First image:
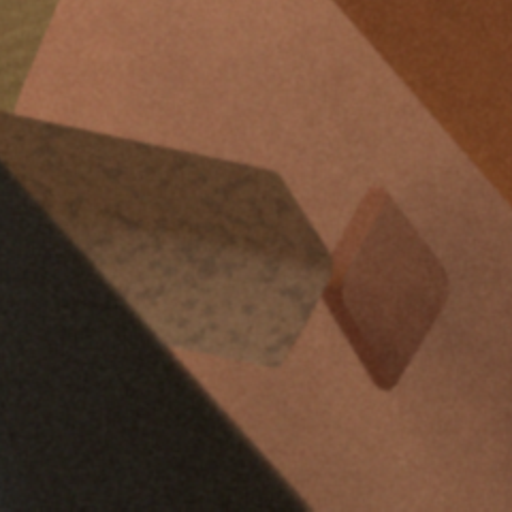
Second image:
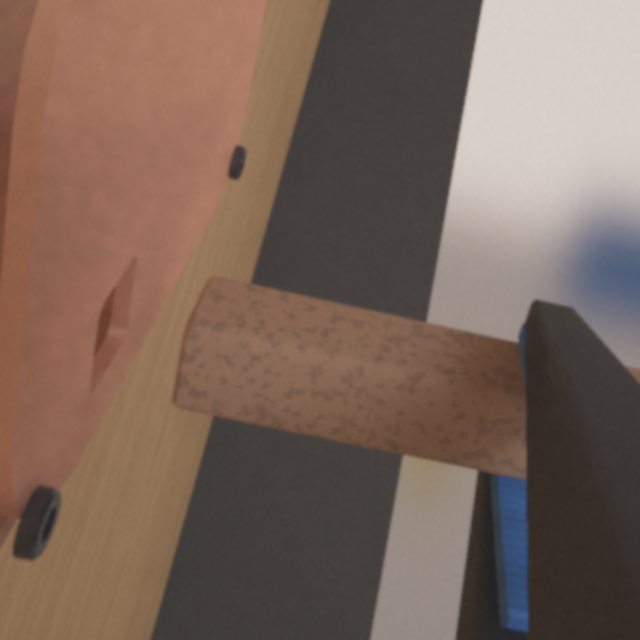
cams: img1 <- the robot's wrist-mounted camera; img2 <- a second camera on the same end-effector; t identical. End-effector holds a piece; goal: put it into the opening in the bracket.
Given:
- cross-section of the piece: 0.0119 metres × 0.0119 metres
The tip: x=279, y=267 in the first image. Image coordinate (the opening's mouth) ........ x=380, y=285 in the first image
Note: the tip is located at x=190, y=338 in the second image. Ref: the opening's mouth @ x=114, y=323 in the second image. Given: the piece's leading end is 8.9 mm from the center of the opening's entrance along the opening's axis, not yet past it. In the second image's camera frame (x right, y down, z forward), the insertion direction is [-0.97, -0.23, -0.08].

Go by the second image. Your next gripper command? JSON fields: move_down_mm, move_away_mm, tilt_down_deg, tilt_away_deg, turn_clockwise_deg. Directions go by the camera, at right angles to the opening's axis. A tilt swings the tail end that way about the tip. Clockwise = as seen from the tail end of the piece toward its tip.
{"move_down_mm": 0.1, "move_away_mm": 0.3, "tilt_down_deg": 0, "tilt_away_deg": 0, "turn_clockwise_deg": 0}

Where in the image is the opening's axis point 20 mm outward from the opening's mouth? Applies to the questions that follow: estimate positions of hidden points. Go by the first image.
x=154, y=236

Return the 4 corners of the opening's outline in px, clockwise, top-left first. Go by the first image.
x=375, y=175, x=457, y=284, x=385, y=403, x=313, y=285

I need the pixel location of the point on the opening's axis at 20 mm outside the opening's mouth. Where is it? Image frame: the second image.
x=283, y=359

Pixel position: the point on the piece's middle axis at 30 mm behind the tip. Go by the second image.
x=440, y=392

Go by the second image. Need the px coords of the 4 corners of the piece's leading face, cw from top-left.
x=208, y=276, x=196, y=348, x=170, y=405, x=184, y=327

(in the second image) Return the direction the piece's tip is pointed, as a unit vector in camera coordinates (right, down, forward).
[-0.97, -0.23, -0.08]

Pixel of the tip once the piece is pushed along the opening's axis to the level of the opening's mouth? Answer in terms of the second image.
x=113, y=322

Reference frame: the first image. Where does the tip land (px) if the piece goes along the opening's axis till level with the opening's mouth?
x=379, y=289
